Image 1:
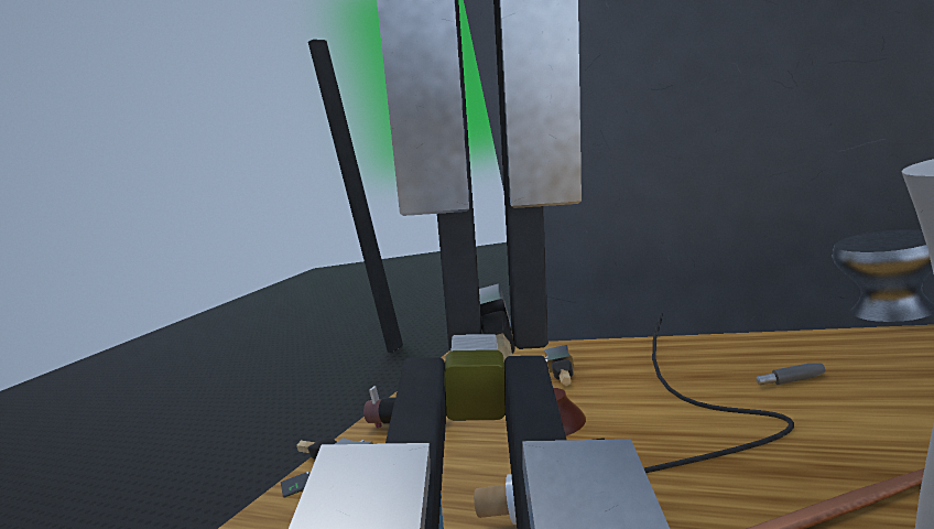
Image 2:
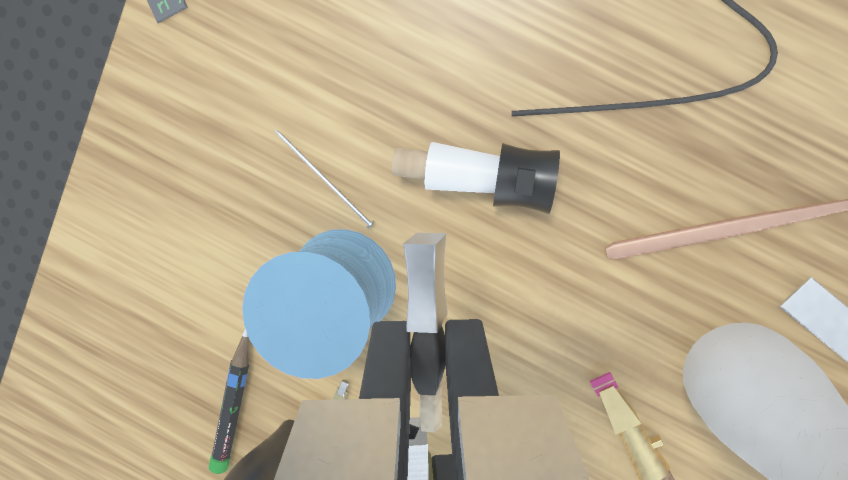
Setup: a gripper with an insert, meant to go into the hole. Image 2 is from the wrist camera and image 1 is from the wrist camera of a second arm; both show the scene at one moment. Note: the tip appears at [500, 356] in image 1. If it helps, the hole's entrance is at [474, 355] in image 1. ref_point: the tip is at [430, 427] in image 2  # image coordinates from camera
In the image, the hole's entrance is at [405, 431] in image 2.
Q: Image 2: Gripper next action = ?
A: Swing the insert's tail end 8° nearer to the camera, pivoting on its tip. Roll it 14° anticlockwise, as seen from its tail end. Move the insert 8.1 mm to the left and 0.9 mm nearer to the camera. Then slide it straight in.

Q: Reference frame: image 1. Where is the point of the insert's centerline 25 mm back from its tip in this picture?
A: [497, 333]

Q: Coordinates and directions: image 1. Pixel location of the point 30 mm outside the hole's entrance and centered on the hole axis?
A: [473, 318]

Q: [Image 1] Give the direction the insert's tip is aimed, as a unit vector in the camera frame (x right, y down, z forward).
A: [-0.01, 0.17, -0.98]

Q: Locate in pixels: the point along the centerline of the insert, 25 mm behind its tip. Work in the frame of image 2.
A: [428, 353]

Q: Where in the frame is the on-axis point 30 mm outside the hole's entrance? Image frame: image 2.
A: [401, 348]

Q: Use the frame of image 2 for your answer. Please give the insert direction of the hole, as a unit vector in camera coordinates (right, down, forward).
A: [0.02, 0.95, 0.31]

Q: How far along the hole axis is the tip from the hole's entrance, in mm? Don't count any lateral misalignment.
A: 0.6 mm

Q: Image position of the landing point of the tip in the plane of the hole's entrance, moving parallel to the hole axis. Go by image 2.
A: [430, 428]

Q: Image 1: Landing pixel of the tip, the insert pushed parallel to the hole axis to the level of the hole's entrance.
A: [500, 357]
